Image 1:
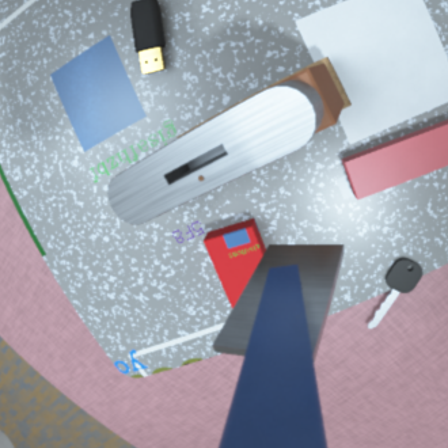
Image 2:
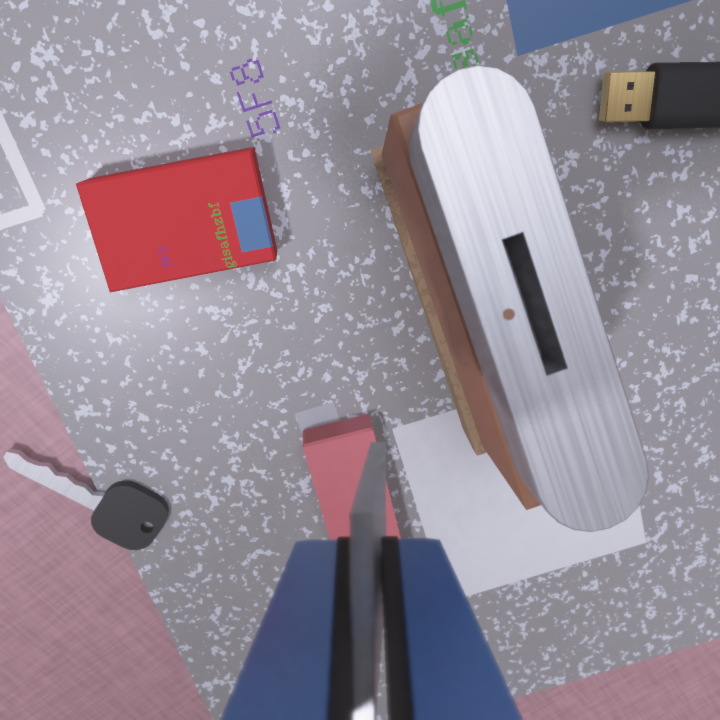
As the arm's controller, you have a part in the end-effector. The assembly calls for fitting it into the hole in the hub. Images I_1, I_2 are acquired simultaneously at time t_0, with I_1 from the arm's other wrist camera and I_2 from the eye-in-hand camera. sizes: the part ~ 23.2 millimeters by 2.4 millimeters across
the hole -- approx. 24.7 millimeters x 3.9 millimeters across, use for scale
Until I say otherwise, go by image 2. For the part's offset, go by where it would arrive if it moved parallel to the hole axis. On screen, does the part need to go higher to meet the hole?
Yes

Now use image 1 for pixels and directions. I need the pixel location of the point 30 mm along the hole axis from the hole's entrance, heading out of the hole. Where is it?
[146, 200]

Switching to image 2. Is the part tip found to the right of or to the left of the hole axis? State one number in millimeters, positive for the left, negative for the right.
26.6

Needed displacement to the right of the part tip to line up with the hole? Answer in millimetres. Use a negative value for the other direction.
26.6

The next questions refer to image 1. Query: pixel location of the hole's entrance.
[194, 165]

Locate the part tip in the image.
[306, 247]

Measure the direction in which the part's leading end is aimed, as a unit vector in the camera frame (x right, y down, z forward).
[0.26, -0.42, 0.87]

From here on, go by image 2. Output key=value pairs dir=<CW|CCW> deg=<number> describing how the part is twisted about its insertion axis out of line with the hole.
dir=CW deg=19

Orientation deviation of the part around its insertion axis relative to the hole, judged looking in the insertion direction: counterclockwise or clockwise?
clockwise

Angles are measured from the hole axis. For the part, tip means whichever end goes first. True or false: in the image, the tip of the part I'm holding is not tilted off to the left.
True

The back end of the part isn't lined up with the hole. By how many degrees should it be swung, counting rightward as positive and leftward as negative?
+4°

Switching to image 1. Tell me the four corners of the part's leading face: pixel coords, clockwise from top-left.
[269, 244], [343, 243], [344, 250], [270, 250]

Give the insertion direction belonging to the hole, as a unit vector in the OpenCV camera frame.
[0.20, -0.35, 0.92]

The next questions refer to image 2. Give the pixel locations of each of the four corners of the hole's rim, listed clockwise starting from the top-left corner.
[501, 239], [523, 231], [568, 368], [546, 376]

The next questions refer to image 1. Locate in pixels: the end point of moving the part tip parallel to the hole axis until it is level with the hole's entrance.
[309, 237]

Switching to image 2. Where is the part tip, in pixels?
[379, 510]

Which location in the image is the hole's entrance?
[535, 304]

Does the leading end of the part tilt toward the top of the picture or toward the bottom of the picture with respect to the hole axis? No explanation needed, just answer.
Down

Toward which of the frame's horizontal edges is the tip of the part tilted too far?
Toward the bottom edge

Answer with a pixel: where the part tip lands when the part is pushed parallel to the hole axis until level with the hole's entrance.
[377, 497]

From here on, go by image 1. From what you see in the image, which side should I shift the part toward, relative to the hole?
The left

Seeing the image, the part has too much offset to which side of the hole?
The right
